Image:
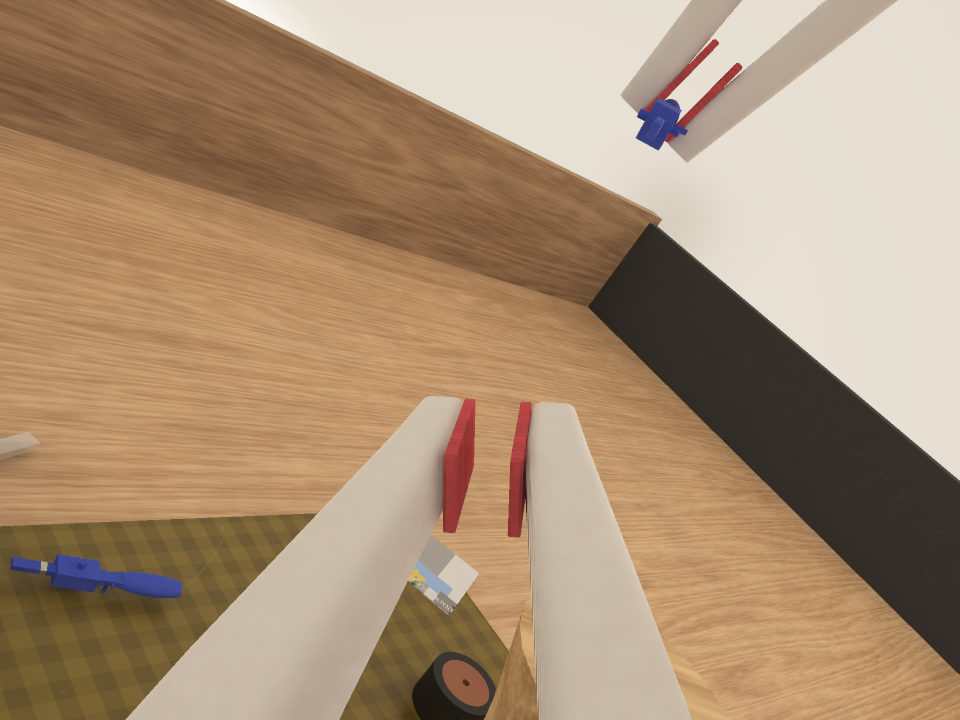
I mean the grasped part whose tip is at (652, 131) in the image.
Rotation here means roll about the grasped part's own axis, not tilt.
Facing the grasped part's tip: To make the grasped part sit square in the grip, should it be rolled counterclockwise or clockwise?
Clockwise

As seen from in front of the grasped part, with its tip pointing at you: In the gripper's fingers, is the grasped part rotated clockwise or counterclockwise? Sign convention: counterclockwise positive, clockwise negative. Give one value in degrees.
16

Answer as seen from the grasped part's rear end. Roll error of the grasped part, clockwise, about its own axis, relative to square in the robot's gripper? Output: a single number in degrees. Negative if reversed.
16
